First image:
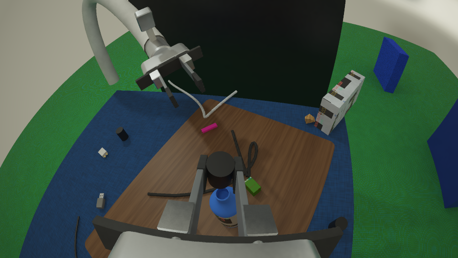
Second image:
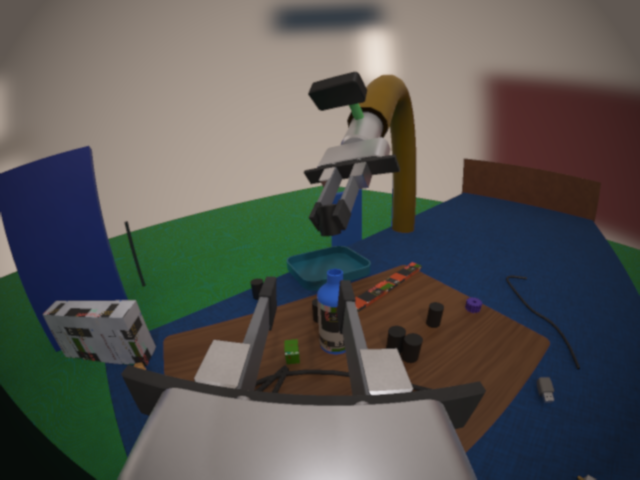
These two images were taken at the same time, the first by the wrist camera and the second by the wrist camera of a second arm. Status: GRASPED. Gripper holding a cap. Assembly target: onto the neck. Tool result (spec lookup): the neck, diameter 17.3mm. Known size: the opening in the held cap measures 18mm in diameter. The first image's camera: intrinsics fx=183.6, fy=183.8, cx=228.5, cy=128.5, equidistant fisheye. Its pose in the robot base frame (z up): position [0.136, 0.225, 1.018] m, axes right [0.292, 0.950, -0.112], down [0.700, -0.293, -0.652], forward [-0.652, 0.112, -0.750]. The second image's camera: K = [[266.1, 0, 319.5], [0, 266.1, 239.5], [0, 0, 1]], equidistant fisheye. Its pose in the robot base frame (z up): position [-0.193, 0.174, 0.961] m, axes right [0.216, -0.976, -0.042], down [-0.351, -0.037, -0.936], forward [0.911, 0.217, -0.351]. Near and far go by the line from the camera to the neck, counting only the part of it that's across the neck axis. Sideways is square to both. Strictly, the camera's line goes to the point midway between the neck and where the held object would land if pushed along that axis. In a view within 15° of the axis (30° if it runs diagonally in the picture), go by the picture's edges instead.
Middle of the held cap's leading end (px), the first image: (219, 177)
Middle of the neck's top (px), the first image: (222, 193)
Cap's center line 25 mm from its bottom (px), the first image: (220, 166)
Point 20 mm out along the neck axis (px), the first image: (219, 186)
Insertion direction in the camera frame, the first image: [0.11, 0.65, 0.75]
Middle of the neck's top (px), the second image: (334, 272)
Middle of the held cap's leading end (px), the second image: (331, 234)
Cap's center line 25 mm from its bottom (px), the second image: (327, 210)
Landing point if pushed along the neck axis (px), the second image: (332, 271)
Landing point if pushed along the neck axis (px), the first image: (225, 194)
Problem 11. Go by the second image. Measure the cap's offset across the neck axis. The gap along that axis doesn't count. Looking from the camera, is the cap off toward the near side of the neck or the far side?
Far side
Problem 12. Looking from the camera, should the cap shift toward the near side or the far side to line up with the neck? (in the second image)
Near side
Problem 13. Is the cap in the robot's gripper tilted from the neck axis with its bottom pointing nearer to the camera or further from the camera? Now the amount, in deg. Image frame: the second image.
Nearer, 9°
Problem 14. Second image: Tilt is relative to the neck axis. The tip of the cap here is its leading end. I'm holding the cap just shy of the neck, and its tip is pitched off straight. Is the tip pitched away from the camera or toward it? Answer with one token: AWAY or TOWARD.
TOWARD
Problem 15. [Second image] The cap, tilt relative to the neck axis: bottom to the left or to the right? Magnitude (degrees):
Right, 7°
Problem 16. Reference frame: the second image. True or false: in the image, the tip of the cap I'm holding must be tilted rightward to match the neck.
False
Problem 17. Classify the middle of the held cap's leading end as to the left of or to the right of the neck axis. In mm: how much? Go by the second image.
Left, 3.0 mm
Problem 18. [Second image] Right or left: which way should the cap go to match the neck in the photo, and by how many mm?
Right, 3.0 mm
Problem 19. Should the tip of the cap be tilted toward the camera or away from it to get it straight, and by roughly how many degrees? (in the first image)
Toward the camera, 8°
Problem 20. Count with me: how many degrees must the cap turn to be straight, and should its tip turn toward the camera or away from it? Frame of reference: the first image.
8 degrees, toward the camera.
